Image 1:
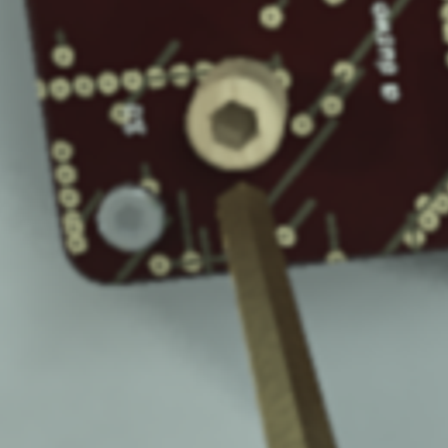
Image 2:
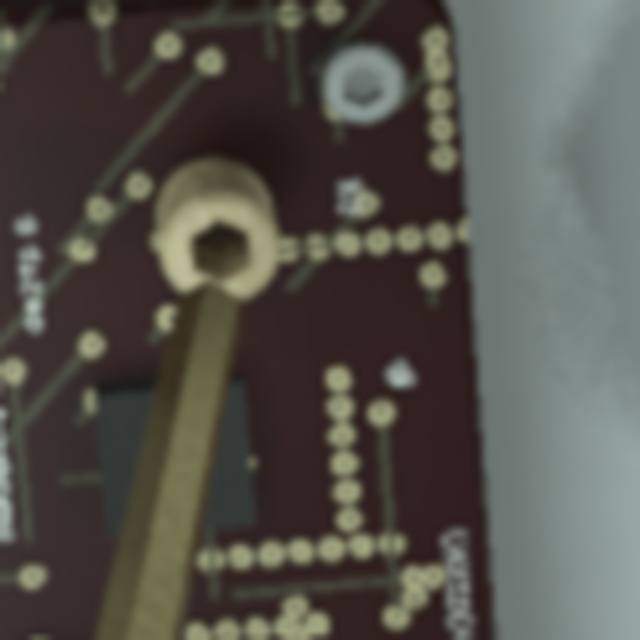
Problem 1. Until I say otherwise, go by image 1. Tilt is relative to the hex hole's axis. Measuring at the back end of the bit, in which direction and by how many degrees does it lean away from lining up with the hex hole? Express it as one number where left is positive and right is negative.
-9°

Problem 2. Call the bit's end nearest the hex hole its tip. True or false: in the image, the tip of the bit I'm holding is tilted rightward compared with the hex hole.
False

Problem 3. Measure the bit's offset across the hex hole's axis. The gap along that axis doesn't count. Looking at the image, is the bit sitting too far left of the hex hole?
No

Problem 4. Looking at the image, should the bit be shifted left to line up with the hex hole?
Yes

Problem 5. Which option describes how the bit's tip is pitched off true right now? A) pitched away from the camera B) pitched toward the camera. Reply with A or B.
A

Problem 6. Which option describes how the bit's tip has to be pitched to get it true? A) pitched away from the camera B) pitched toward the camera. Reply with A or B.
B

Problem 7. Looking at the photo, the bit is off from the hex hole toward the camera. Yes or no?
No

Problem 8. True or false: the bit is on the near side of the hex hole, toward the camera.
False
